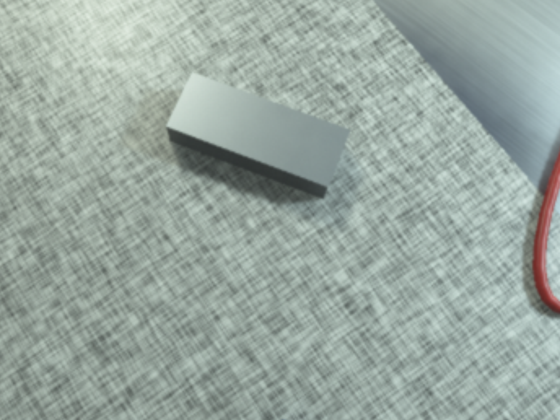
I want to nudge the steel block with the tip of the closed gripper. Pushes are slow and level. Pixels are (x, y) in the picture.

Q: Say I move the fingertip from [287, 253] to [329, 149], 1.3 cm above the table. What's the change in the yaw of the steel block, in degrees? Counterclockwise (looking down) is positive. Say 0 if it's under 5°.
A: 30

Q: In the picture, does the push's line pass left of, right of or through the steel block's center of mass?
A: Right of it

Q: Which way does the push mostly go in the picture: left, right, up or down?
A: up
